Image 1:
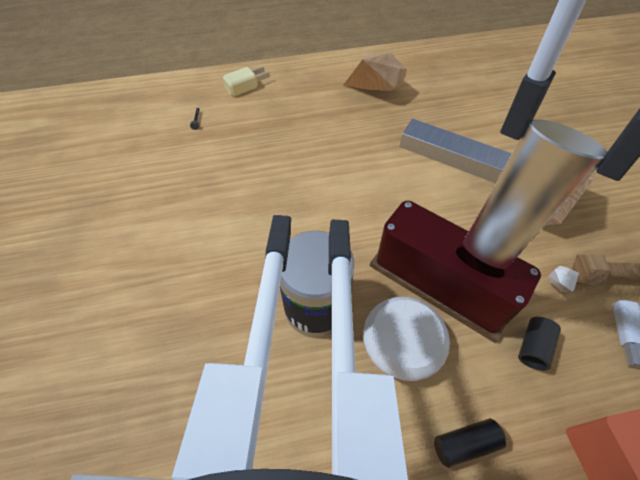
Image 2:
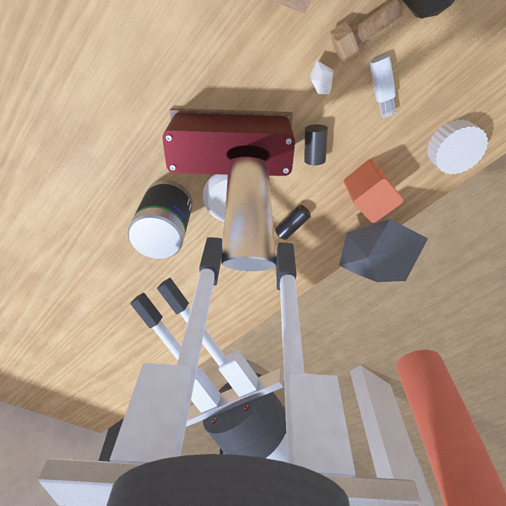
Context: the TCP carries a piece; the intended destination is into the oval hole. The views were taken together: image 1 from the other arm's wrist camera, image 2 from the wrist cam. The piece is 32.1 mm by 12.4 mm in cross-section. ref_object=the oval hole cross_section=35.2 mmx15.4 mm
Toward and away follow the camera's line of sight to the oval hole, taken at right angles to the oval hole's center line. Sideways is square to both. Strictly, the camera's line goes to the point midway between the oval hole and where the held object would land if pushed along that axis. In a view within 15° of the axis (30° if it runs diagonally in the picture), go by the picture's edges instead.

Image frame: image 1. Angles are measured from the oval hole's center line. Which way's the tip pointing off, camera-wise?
Away from the camera.
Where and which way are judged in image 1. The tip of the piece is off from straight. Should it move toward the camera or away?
toward
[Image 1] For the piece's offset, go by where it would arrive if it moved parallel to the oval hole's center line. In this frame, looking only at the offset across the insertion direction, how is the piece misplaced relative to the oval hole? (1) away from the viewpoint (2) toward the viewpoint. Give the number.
2
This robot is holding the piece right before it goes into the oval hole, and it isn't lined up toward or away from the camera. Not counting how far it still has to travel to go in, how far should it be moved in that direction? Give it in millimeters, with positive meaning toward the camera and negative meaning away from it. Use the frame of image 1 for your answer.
-1.9 mm
